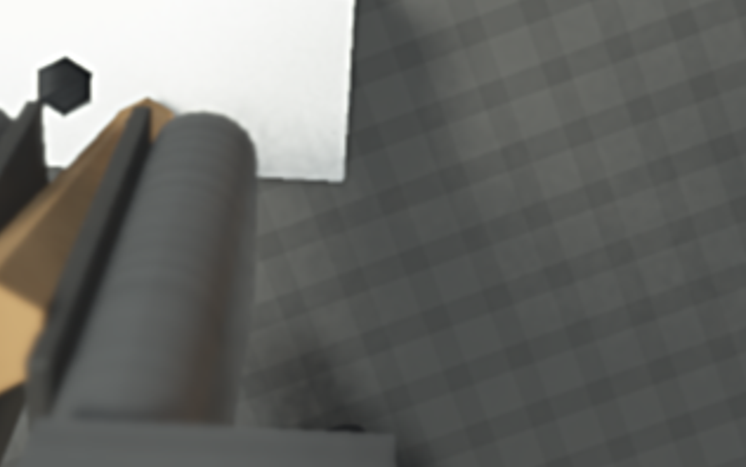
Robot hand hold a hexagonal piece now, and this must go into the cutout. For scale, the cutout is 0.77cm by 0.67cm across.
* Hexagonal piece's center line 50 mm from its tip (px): [65, 233]
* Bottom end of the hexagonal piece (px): [146, 125]
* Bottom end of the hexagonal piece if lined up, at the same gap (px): [58, 89]
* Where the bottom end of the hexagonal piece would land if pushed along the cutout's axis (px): [150, 120]
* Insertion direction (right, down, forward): [-0.02, -0.14, 0.99]
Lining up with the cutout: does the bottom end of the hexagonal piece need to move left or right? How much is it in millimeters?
Left, 11 mm
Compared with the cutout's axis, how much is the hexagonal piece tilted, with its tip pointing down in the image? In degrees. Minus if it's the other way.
0
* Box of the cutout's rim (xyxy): [37, 56, 92, 115]
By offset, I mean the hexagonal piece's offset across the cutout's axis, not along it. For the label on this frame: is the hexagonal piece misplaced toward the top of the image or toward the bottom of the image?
Bottom
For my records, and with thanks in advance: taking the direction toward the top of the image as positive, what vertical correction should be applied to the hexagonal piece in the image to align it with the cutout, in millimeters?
+4 mm
